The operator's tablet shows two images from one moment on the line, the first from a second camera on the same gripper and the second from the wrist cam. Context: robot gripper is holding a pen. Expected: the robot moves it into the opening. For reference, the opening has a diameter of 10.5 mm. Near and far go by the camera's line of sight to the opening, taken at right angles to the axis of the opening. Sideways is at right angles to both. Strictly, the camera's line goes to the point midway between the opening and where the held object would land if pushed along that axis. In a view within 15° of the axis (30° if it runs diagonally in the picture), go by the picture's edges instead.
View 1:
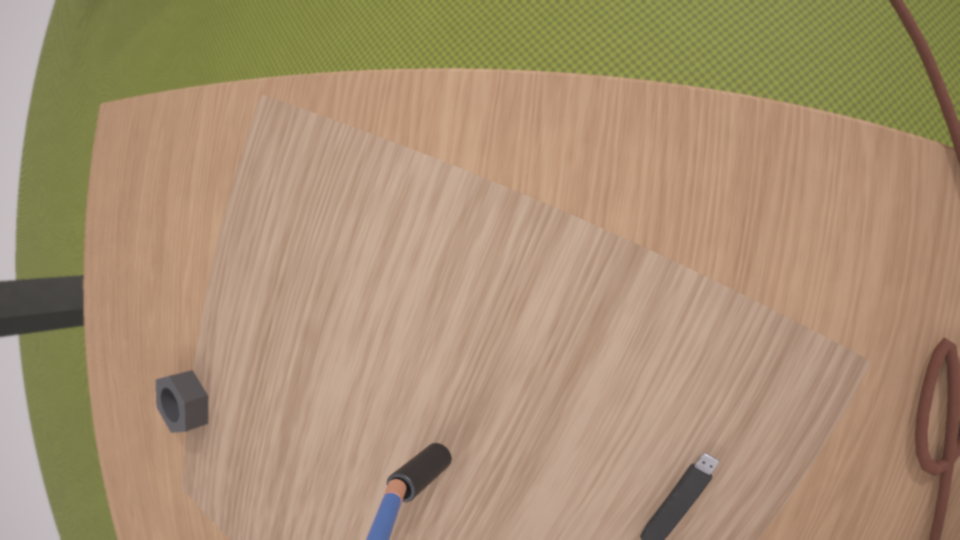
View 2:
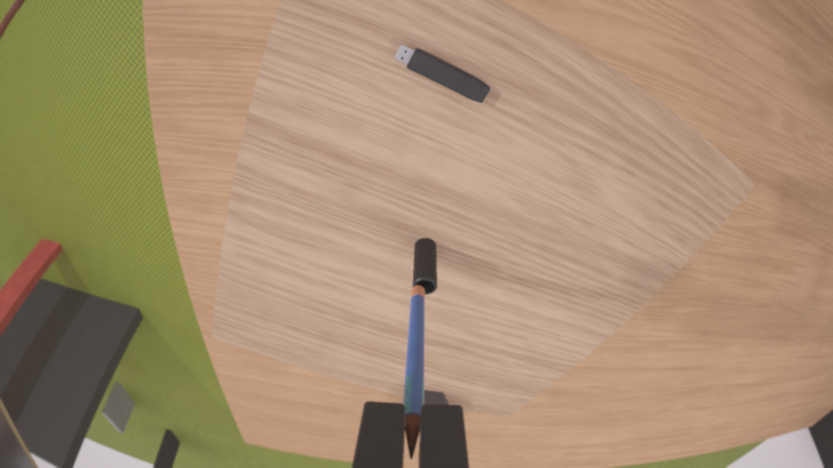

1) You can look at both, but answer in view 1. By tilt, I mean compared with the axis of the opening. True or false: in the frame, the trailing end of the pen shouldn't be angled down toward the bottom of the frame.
True

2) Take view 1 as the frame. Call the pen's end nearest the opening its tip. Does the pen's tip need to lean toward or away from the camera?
It needs to lean toward the camera.

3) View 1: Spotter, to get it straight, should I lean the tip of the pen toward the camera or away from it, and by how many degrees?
Toward the camera, 15°

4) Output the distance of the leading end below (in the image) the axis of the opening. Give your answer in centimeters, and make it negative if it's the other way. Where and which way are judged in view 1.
-0.14

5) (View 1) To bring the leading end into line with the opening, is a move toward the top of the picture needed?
No

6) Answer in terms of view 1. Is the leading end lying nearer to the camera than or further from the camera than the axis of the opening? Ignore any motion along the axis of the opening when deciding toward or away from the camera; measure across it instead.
Nearer
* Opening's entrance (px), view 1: [400, 488]
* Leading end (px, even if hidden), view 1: [397, 486]
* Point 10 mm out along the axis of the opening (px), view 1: [387, 499]
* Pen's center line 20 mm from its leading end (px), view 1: [387, 512]
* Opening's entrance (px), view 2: [424, 286]
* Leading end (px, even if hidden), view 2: [418, 290]
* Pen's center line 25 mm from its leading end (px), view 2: [417, 312]
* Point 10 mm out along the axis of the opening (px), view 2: [424, 300]
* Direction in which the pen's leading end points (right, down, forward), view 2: [0.02, -0.29, 0.96]
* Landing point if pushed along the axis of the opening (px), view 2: [418, 284]
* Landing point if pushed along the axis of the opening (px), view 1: [403, 481]
